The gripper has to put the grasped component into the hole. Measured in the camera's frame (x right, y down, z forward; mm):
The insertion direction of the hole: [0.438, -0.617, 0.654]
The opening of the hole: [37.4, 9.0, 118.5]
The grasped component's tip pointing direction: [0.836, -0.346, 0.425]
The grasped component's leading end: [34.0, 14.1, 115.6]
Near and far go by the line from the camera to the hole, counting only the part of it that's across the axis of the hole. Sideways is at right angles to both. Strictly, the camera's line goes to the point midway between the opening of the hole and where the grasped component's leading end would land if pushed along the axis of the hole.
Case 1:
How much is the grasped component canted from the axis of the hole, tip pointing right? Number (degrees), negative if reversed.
31
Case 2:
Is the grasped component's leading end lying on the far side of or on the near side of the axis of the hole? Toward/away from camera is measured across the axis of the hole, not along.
far side
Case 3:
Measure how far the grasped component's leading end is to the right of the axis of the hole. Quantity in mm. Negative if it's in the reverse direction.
-0.5
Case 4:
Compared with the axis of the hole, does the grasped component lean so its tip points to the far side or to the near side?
far side
